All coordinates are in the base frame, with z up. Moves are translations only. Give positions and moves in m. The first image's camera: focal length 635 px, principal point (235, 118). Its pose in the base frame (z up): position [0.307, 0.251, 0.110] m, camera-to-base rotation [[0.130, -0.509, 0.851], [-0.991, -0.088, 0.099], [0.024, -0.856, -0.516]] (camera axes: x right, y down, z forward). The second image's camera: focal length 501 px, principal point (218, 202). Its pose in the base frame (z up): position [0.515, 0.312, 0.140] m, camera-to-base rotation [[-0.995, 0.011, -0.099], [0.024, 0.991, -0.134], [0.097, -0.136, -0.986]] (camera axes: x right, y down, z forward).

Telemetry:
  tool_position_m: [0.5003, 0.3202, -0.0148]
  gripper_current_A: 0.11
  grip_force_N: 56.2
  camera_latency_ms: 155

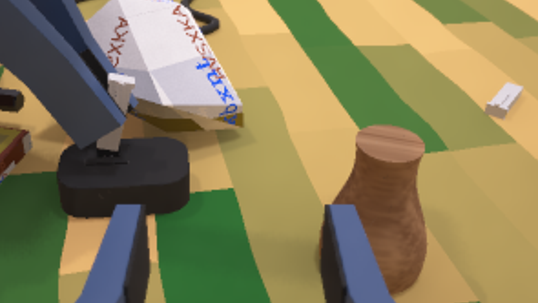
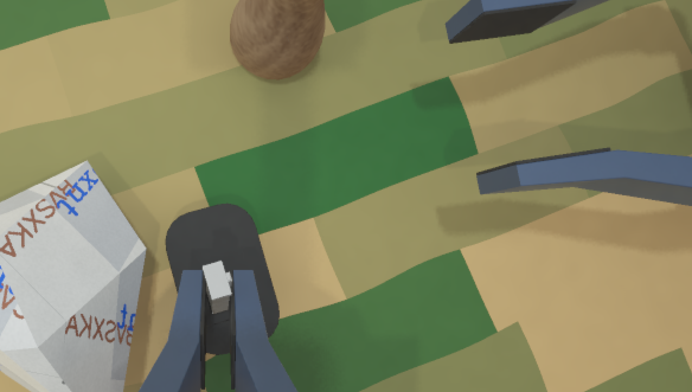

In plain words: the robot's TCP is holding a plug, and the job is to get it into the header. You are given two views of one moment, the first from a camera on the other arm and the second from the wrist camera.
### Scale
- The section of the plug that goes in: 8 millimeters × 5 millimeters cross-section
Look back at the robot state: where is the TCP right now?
[0.5003, 0.3202, -0.0148]
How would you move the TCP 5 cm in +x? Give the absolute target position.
[0.5503, 0.3202, -0.0148]
